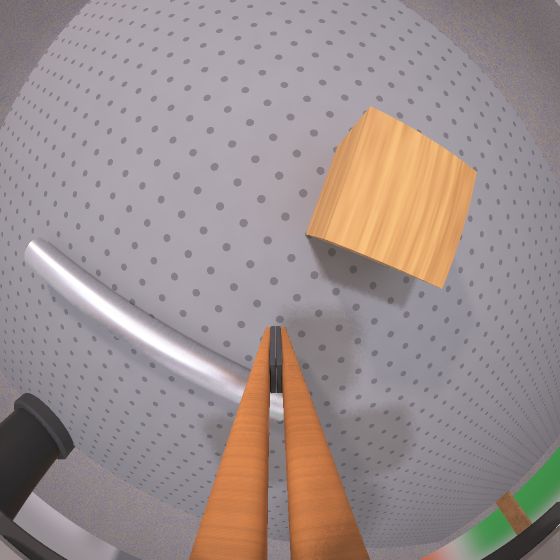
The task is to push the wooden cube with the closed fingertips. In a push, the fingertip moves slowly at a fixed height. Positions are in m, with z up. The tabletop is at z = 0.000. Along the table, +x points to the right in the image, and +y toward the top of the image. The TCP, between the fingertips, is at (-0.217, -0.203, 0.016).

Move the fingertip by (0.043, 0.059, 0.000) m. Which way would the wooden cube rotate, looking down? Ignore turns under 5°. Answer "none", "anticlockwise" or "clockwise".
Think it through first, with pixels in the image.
The push goes from (275, 338) to (359, 228).
In the image, it goes mostly up.
The center of mass is at (385, 203). Projected to the push's height, it's at (376, 205).
The push's line passes through the center of mass.
Pushing up, through the center of mass, slides it with almost no turn.
Answer: none
